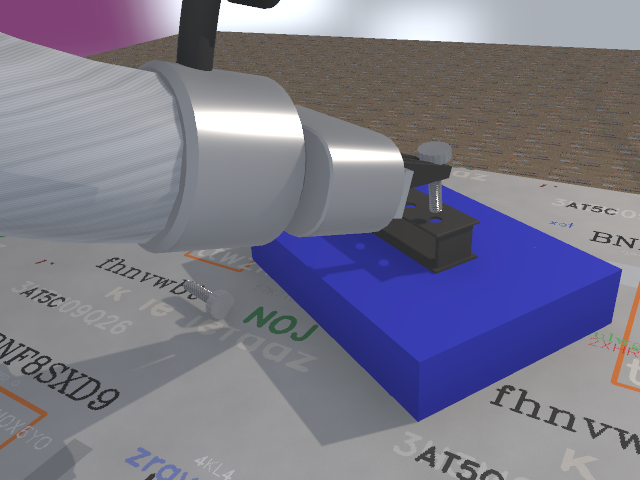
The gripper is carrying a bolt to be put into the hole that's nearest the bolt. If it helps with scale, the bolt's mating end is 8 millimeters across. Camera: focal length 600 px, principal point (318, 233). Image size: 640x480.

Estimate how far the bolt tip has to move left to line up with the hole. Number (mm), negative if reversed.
-0.2
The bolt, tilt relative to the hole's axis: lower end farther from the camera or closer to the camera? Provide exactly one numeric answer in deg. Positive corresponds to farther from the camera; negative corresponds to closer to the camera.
+6
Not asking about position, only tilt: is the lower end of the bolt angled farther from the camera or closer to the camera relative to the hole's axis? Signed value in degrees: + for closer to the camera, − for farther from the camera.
-6
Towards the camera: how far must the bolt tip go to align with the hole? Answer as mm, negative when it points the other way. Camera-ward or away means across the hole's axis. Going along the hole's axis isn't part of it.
+0.1
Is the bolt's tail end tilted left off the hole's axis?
yes
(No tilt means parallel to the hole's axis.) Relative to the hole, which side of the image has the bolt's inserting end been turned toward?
Right
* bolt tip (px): (435, 209)
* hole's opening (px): (435, 219)
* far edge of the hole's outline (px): (435, 216)
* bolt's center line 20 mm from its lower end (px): (434, 180)
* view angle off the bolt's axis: 59 degrees
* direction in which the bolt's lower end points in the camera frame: [0.13, 0.83, 0.54]
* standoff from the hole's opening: 6.7 mm
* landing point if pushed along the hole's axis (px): (435, 219)
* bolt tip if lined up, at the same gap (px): (436, 209)
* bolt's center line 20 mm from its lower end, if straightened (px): (436, 178)
